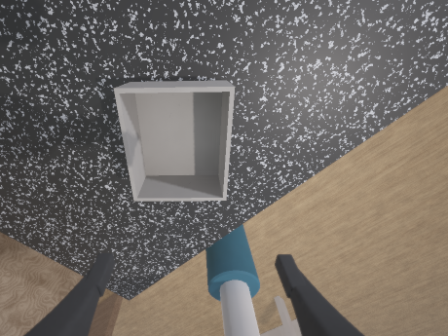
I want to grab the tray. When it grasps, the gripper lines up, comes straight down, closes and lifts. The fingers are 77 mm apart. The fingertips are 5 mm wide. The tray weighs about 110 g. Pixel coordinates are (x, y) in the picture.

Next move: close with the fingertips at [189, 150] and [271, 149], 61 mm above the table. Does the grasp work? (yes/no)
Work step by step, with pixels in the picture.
Way in: clear.
Between the pads: nothing. They close 5 mm short of it.
Answer: no
